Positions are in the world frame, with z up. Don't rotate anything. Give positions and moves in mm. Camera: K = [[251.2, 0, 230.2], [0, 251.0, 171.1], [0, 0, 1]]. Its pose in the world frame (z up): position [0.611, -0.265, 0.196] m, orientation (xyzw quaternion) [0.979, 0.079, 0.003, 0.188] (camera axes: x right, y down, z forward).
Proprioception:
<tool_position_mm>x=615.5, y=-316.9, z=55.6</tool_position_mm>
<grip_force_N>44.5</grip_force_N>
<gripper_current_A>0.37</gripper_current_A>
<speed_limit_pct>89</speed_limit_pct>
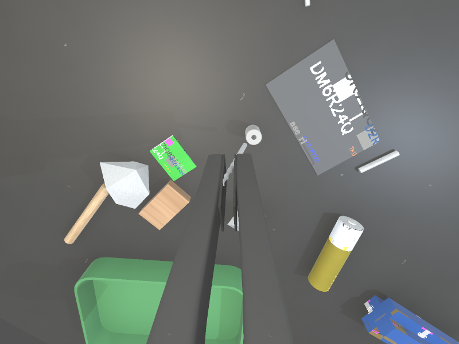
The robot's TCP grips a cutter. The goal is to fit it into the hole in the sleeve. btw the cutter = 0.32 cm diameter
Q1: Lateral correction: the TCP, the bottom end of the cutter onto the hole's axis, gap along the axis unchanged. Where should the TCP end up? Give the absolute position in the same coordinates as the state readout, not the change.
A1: x=621.4, y=-312.3, z=55.6
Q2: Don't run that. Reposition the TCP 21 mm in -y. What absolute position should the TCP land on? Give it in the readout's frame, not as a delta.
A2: x=615.5, y=-337.9, z=55.6
